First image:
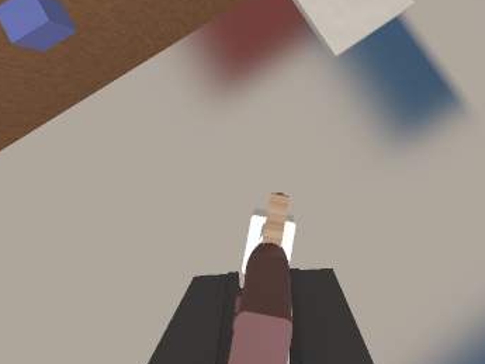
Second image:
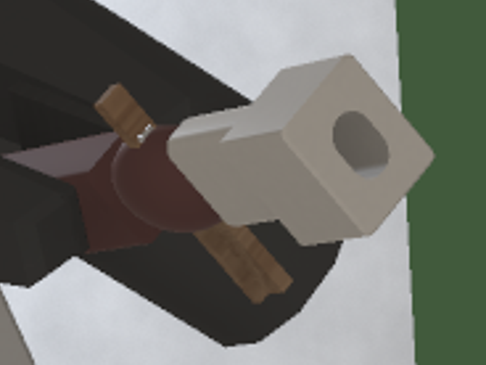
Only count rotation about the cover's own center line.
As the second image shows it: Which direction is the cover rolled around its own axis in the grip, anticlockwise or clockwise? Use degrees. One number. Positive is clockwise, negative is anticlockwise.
-13.2

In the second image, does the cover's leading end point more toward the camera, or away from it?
toward

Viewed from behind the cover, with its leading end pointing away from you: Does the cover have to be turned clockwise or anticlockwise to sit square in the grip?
anticlockwise

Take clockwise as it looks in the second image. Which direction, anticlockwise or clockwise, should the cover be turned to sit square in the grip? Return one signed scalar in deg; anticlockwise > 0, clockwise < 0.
-13.2
